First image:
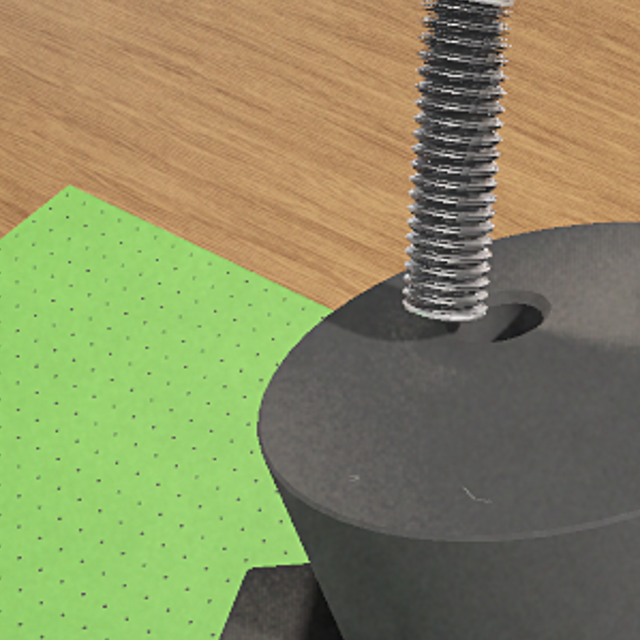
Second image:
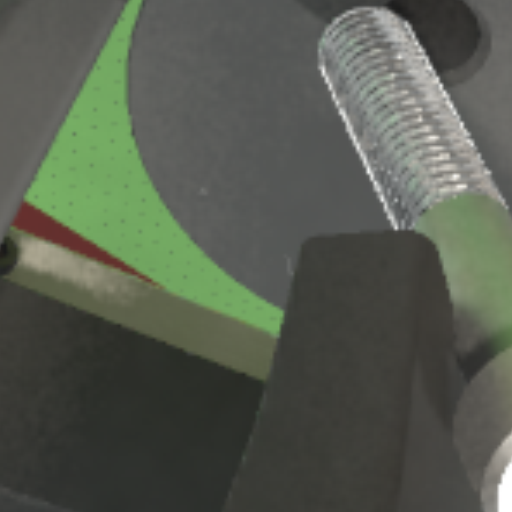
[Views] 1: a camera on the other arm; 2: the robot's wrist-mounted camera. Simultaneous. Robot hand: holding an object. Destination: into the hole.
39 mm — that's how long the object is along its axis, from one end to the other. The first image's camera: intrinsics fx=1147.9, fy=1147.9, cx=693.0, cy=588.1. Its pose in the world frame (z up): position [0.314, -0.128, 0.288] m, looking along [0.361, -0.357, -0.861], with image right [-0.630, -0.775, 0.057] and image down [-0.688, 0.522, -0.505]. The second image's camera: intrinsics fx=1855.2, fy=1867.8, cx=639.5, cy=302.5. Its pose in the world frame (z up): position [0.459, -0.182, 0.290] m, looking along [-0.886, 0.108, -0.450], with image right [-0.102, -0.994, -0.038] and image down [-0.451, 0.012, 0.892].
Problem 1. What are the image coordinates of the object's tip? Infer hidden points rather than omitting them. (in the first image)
(444, 310)

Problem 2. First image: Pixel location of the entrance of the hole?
(498, 315)

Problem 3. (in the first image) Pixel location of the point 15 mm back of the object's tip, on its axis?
(461, 83)

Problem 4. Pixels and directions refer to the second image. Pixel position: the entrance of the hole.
(428, 37)

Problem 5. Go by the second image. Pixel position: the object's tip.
(364, 46)

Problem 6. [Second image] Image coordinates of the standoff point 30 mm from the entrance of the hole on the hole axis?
(371, 389)

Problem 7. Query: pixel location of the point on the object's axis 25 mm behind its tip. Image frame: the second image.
(488, 293)

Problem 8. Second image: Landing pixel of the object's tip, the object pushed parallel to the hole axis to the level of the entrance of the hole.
(367, 31)

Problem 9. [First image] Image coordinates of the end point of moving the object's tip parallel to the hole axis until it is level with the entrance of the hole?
(450, 331)

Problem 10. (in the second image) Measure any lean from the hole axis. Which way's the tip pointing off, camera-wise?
Away from the camera.

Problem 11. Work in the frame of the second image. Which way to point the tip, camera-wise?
Toward the camera.

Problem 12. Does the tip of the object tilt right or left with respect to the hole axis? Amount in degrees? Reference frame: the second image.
left, 20 degrees

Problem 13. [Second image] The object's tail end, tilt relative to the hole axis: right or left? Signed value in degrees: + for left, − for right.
-20

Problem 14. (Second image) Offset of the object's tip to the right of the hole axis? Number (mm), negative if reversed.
-4

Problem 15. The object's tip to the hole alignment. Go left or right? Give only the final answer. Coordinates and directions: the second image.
right

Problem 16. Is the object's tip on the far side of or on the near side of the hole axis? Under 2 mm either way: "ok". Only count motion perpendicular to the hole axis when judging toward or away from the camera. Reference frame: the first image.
ok

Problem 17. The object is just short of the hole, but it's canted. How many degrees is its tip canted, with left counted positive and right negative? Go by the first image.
+20°

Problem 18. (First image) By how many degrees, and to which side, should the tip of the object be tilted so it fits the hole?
20° to the right

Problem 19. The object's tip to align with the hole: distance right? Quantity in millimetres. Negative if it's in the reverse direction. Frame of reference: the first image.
4
